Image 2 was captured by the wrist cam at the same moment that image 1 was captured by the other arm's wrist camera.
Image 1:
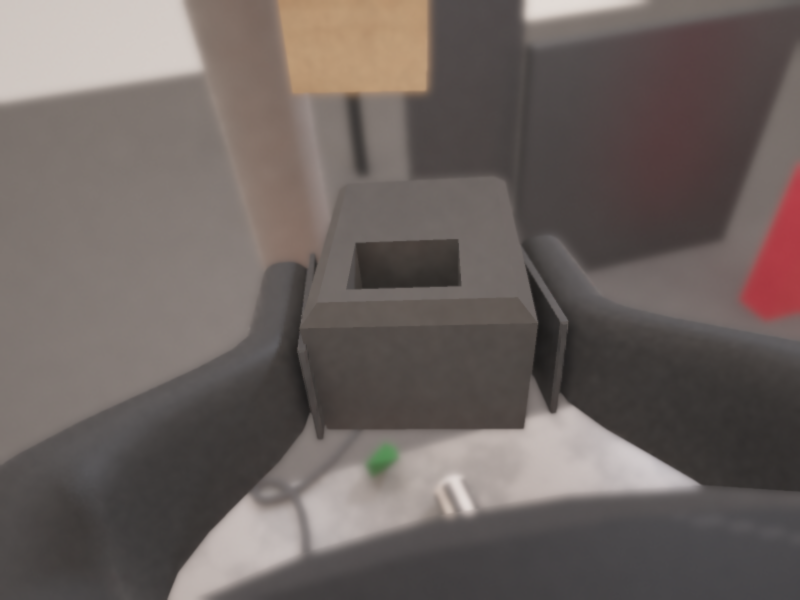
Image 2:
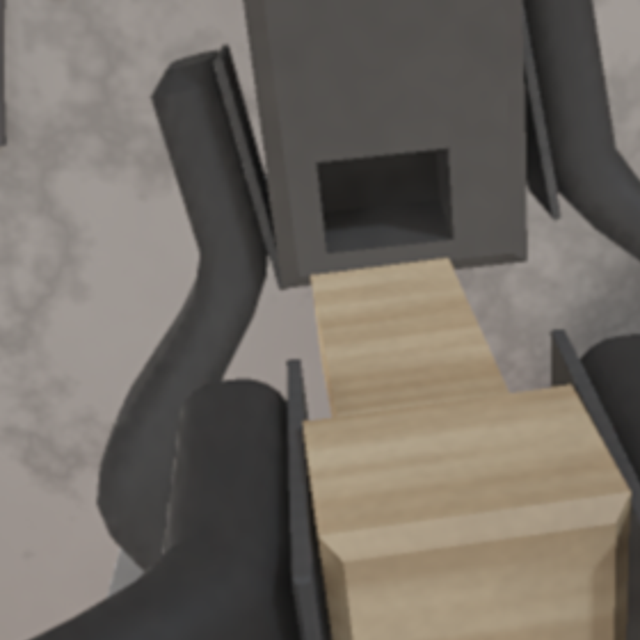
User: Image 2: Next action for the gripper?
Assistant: Tilt the grasped part's tail end 2 degrees to the left, pivoting on its tip. Move the grasped part 2.2 mm to the right and 1.3 mm nearer to the camera. Then guide it straight in.
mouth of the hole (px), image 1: (404, 263)
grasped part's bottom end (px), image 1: (363, 77)
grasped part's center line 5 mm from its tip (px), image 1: (358, 12)
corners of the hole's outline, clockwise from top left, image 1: (355, 242), (458, 238), (461, 286), (346, 289)
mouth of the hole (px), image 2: (386, 201)
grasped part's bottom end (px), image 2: (383, 311)
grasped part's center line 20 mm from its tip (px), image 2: (421, 434)
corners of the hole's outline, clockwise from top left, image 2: (315, 162), (448, 147), (453, 239), (326, 254)
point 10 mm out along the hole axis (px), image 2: (395, 240)
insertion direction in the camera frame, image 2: [-0.08, -0.52, 0.85]
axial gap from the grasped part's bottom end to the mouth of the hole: 20.9 mm
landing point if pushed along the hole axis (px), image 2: (366, 219)
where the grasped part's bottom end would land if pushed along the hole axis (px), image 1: (385, 271)
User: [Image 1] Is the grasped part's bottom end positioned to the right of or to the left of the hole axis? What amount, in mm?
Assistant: 2.2 mm left
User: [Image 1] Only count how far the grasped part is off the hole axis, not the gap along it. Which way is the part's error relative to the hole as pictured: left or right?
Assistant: Left
